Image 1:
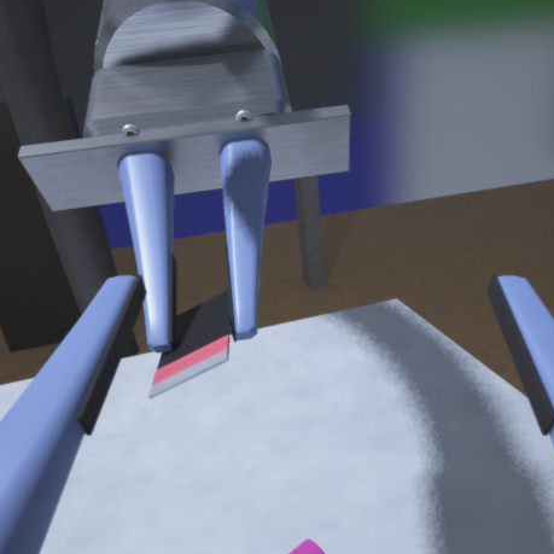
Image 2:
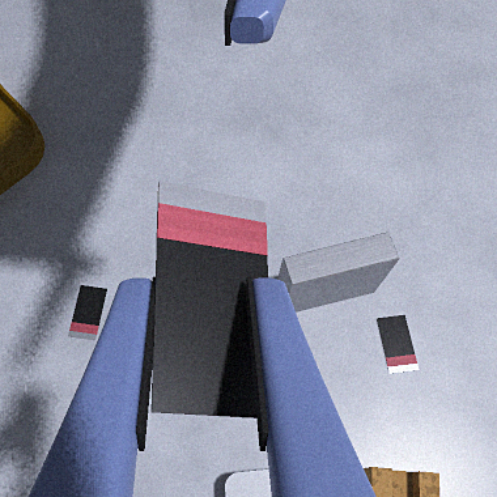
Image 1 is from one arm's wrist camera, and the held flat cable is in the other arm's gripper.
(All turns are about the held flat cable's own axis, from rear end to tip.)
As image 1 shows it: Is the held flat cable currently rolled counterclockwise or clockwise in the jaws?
Counterclockwise

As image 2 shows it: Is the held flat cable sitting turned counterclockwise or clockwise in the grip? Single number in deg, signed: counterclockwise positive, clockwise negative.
-19.5

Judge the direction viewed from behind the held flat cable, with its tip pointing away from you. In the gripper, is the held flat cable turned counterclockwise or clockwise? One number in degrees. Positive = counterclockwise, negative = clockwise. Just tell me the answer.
-19.5
